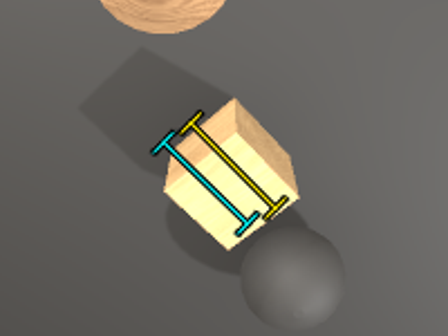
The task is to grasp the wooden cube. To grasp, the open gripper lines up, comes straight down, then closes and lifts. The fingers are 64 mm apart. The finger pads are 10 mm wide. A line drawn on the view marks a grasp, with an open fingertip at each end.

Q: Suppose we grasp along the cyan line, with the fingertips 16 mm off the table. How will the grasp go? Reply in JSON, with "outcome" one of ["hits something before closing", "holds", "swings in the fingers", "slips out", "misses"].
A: {"outcome": "holds"}
